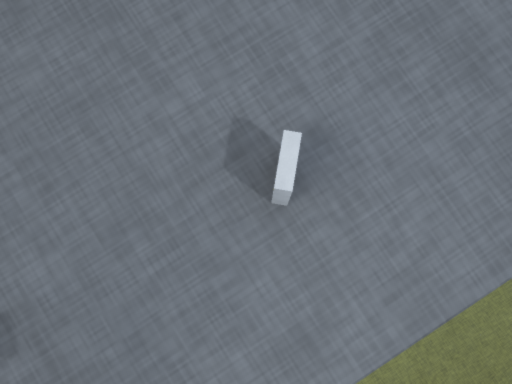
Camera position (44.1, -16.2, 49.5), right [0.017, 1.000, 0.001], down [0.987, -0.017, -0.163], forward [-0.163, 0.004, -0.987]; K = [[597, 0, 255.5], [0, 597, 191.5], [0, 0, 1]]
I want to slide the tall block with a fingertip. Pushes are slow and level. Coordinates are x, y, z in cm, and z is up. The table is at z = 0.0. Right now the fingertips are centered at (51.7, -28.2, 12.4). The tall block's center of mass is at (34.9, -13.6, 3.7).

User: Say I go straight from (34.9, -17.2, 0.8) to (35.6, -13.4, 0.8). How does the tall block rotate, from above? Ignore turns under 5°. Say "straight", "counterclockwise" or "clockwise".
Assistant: counterclockwise
